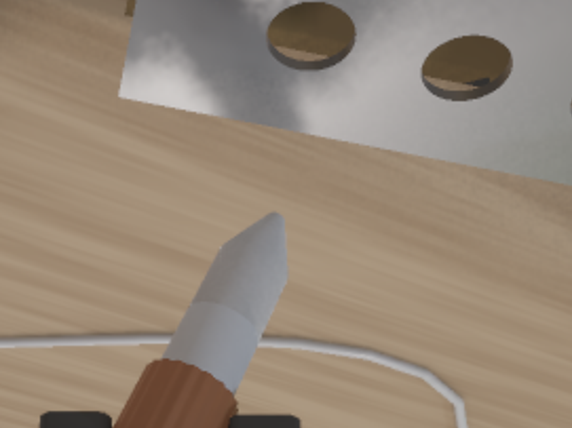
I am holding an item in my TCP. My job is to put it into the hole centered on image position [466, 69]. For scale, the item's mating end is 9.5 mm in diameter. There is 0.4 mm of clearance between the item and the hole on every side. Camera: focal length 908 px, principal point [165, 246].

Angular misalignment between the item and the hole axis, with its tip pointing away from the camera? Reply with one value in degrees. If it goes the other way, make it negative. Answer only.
5
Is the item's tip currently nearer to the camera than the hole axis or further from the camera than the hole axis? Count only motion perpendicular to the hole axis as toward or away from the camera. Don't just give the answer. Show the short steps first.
Tip at [276, 218], hole at [466, 69]
Gap along the axis ≈ 7.5 mm
Pushed straight in, it lands at [277, 176]
Its miss has a component of 92.8 px further from the camera
Scale that way ≈ 5.44 px/mm
Offset = 92.8 / 5.44 = 17.1 mm
Final answer: Further
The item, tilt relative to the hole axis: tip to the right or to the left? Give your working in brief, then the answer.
Tip at [276, 218]
30 mm back along its center line: [185, 401]
If it were straight, that would be at [269, 424]
The difference has a component of 81.3 px to the left
At about 8.63 px/mm, that's 81.3 / 8.63 = 9.4 mm
Its rear end leans asin(9.4 / 30) = 18° that way, so its tip points to the right
Final answer: Right
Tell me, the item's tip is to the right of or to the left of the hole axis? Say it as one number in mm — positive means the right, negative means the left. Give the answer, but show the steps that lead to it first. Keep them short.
Tip at [276, 218], hole at [466, 69]
Gap along the axis ≈ 7.5 mm
Pushed straight in, it lands at [277, 176]
Its miss has a component of 192.0 px to the left
Scale that way ≈ 7.99 px/mm
Offset = 192.0 / 7.99 = 24.0 mm
Final answer: -24.0
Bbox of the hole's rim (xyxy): [420, 35, 512, 100]
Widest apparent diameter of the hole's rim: 93 px
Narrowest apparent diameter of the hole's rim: 64 px
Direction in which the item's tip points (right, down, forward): [0.42, -0.72, 0.56]
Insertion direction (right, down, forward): [0.10, -0.80, 0.59]
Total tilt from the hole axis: 19 deg
